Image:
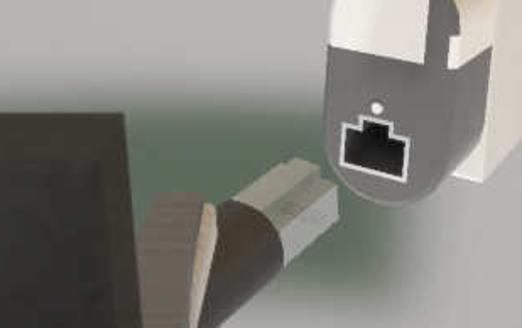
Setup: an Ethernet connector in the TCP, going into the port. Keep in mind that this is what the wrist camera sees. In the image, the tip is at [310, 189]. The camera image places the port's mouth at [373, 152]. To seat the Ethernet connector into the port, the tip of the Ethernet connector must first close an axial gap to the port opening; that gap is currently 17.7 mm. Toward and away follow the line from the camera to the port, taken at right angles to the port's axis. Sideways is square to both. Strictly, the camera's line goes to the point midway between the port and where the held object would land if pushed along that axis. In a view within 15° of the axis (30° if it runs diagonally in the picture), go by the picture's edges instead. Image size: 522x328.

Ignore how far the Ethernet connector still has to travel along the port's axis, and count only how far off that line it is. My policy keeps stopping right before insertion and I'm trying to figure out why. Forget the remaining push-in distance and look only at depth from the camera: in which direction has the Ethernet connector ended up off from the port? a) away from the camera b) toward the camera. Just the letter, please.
a
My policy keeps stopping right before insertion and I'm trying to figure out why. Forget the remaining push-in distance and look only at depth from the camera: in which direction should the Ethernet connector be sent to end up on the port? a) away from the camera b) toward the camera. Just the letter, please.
b
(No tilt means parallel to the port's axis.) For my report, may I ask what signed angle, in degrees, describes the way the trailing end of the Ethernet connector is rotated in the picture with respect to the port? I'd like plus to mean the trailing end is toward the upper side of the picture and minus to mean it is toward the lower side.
-2°
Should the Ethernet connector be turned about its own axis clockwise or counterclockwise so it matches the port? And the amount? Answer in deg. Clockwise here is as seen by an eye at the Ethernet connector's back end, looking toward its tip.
0°
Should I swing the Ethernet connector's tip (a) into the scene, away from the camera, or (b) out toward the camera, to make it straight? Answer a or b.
a
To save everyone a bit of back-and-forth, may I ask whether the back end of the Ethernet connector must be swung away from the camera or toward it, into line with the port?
Toward
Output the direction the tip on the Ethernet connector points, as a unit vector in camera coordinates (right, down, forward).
[0.58, -0.29, 0.76]
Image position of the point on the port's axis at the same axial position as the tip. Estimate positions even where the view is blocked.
[329, 185]
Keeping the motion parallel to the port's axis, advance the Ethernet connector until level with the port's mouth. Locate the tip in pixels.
[356, 155]
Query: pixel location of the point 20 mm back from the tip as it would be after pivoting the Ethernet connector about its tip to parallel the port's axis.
[244, 237]
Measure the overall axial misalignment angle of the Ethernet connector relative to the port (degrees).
14°
